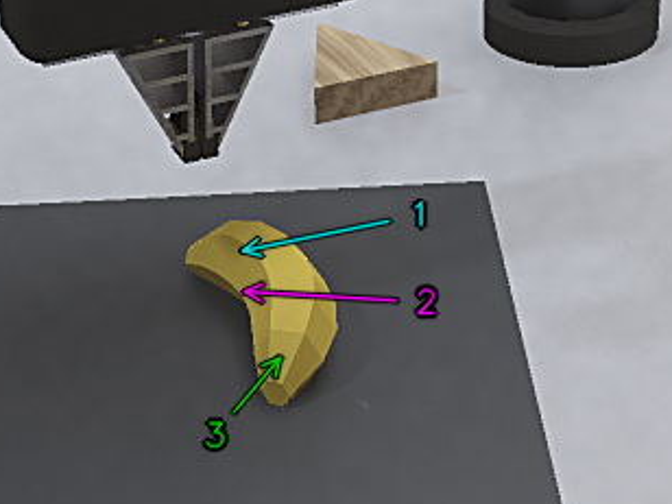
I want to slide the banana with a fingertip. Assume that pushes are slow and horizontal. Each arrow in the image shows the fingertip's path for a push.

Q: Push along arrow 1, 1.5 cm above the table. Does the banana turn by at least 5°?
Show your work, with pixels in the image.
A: The push goes from (389, 221) to (242, 250).
In the image, it goes mostly left.
The center of mass is at (272, 293). Projected to the push's height, it's at (271, 289).
The push's line passes above the center of mass.
Pushing left, above the center of mass, turns it counterclockwise.
Answer: Yes
